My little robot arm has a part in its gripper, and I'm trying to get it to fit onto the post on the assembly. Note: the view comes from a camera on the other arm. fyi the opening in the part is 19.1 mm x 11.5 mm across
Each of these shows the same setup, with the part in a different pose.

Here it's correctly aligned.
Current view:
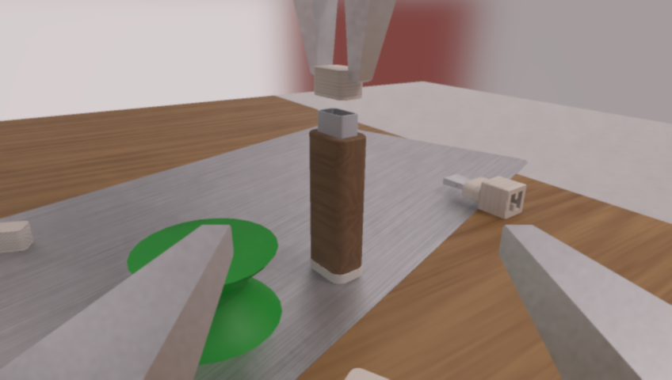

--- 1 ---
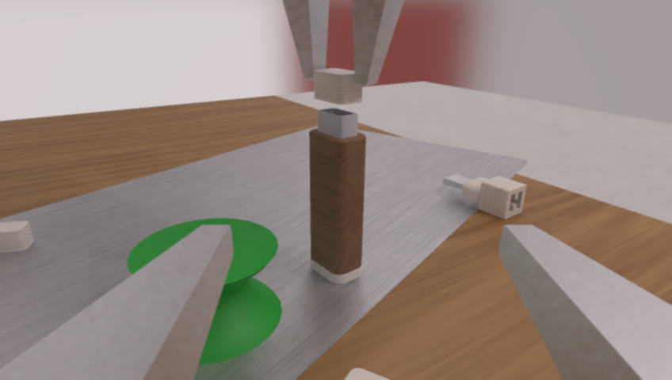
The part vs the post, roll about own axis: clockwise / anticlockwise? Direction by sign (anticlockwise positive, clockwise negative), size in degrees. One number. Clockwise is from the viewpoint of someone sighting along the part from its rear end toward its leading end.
0
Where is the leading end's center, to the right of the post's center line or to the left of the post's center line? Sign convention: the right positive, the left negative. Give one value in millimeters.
0.0
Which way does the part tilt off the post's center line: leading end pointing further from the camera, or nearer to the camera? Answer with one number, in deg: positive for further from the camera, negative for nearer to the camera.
0
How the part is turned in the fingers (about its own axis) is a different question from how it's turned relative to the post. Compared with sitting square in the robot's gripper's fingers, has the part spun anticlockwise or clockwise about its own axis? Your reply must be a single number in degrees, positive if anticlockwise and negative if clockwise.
-14
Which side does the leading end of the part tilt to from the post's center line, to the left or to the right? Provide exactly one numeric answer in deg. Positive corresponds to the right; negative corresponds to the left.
0
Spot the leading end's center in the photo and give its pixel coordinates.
[337, 99]

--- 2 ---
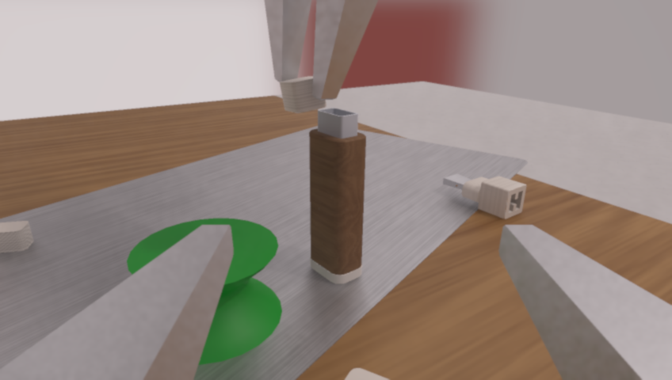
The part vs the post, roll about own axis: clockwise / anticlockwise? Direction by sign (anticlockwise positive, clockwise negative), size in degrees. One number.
-15
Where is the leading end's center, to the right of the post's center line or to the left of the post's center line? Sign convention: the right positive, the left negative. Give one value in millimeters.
-14.2
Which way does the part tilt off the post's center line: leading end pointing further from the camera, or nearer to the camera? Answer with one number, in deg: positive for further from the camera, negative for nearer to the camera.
-4
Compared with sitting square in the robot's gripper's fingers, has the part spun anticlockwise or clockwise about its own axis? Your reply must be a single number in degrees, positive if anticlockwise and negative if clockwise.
-14
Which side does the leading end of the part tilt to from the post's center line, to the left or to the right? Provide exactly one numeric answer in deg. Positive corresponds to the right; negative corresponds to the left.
10
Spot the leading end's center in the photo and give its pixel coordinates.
[305, 108]

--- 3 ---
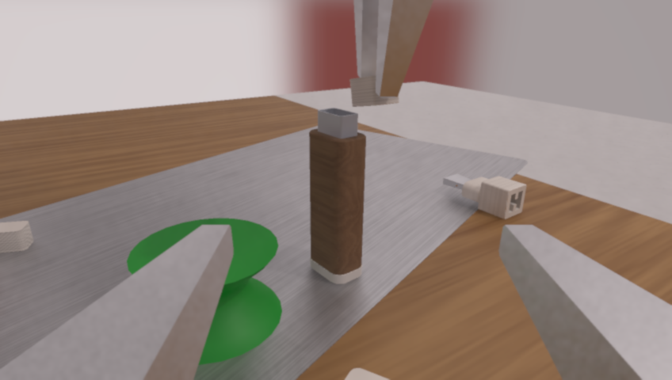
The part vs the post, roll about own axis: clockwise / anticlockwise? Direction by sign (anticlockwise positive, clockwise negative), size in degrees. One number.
-7
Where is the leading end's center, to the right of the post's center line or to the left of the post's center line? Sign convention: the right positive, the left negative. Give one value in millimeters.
16.8
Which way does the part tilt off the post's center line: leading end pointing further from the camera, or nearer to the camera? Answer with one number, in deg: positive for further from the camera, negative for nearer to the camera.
-9
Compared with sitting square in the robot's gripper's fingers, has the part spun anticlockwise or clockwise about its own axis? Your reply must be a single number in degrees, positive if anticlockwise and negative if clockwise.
20
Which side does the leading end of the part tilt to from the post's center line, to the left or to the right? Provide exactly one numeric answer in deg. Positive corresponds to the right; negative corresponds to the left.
7
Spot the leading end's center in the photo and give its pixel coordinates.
[375, 104]

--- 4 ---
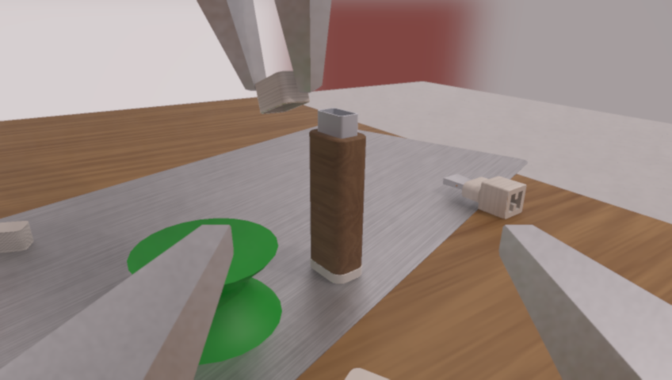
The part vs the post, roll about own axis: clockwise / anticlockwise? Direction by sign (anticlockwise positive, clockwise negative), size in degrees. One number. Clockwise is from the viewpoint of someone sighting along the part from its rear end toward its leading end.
3
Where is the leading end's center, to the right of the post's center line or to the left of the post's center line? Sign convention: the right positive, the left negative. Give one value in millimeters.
-22.7
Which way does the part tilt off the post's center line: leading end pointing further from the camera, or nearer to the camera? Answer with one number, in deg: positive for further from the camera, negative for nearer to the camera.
-19
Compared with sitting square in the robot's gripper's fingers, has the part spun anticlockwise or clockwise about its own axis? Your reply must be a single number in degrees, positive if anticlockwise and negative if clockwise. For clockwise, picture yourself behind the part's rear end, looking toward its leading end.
-16
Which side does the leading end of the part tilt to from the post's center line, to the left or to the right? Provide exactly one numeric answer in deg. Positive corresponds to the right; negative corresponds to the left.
10
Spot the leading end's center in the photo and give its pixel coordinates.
[284, 107]

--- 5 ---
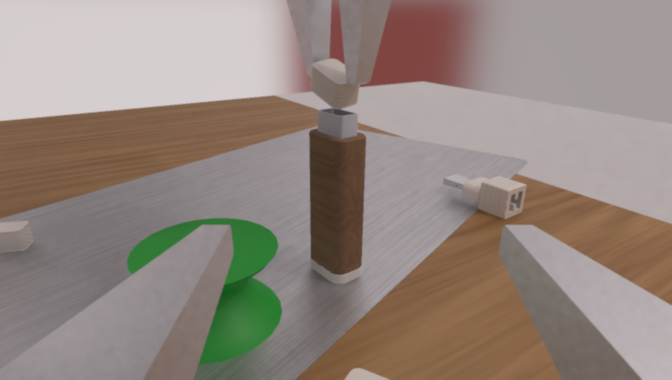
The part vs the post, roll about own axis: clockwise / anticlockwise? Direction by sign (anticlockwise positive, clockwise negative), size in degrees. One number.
-1
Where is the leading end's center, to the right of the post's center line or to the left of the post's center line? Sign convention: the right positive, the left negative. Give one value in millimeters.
-1.8
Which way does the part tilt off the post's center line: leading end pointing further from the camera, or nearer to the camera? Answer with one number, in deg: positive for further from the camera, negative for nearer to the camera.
21
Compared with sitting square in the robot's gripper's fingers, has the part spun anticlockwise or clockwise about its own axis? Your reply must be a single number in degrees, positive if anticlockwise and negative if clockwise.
-2
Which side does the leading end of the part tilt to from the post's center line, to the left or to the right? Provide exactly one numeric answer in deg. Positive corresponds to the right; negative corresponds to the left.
-5
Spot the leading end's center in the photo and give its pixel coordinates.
[333, 96]

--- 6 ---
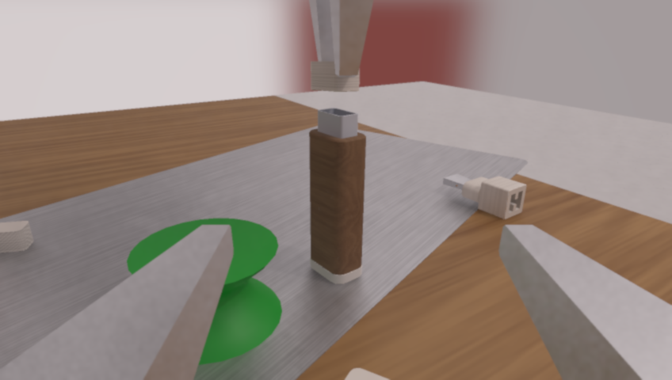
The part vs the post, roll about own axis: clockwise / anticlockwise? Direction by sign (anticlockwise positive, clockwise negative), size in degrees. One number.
1
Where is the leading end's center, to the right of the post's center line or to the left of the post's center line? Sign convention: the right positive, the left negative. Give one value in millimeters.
-1.4
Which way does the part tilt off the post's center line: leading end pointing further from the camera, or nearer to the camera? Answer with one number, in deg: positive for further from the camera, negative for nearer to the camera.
-6
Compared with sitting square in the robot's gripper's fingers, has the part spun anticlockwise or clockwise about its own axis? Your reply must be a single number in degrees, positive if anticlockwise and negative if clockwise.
24
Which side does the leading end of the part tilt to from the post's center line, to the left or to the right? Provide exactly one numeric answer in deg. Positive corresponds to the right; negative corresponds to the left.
0
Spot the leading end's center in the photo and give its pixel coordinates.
[334, 90]

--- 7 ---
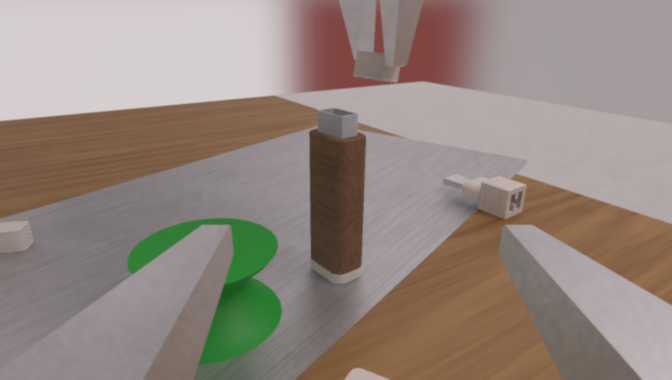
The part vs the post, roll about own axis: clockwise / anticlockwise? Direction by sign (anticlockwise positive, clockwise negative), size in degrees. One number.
0
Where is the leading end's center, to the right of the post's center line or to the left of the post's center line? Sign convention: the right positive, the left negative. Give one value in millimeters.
17.3
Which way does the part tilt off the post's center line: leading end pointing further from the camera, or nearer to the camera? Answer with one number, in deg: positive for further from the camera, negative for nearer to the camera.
-5
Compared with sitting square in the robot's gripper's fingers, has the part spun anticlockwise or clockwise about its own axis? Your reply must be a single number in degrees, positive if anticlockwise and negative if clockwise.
9
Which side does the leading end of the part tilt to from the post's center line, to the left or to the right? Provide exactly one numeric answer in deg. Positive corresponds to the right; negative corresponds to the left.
-7
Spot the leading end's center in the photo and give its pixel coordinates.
[375, 79]
